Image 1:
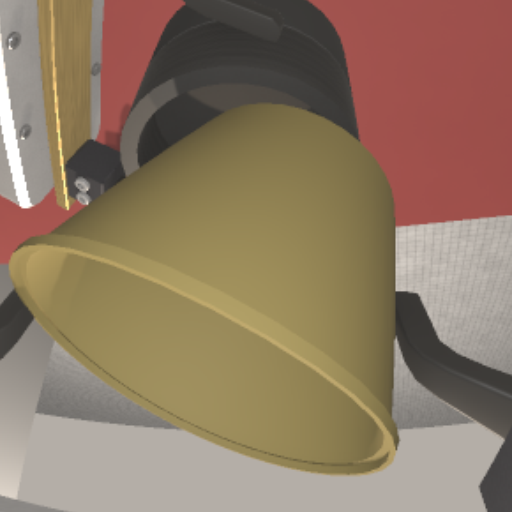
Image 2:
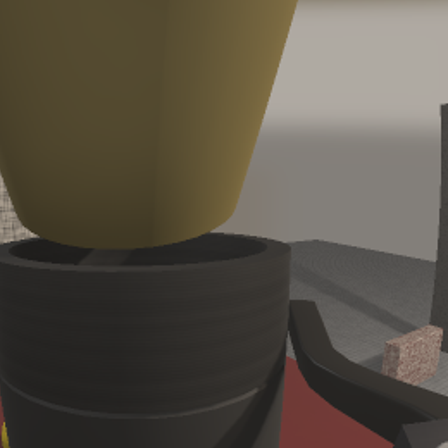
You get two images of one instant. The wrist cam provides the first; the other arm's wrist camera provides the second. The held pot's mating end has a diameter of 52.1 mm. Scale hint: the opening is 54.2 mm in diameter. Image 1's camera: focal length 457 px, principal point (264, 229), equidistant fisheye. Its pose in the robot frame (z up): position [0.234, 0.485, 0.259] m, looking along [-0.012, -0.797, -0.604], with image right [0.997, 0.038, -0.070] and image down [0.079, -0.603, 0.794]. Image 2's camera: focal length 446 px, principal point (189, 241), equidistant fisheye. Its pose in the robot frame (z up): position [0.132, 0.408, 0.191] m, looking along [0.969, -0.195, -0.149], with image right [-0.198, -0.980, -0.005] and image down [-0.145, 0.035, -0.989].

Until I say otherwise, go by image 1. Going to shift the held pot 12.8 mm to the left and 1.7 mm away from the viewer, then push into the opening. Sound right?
No. Swing the held pot's tail end 20° to the right and 3° away from the viewer, pivoting on its leading end. Then make that move, and guide it straight in.
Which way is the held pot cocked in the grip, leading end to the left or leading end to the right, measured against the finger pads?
right
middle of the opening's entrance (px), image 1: (239, 168)
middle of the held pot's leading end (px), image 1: (288, 195)
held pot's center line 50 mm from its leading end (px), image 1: (193, 375)
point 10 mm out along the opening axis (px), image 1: (236, 197)
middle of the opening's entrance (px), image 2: (138, 244)
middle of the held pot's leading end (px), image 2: (125, 197)
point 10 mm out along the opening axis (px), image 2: (137, 196)
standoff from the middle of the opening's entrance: 9.7 mm
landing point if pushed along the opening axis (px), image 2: (126, 238)
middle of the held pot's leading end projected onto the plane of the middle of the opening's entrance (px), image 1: (289, 166)
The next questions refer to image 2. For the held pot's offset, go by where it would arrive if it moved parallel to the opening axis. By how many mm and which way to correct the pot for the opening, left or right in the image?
2.6 mm right
